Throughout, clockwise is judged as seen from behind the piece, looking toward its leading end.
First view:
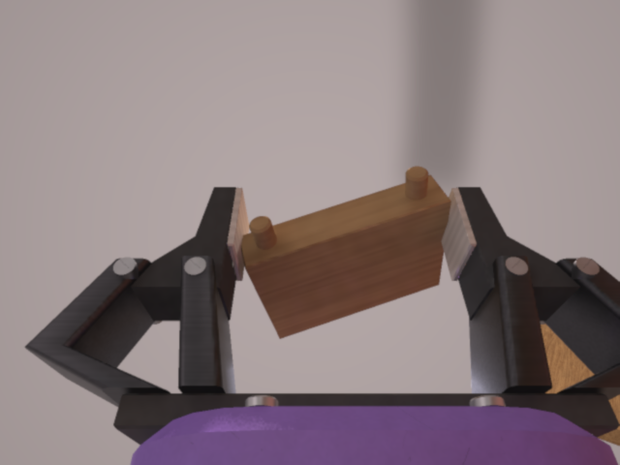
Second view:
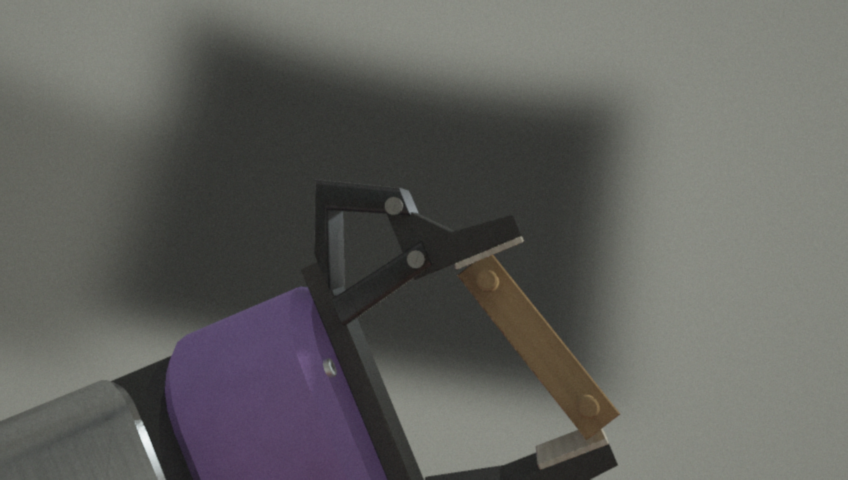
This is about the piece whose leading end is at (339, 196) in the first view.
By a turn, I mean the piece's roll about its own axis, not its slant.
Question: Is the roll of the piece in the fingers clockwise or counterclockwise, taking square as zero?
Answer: Clockwise

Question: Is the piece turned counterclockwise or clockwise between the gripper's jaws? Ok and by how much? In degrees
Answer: Clockwise, 16°
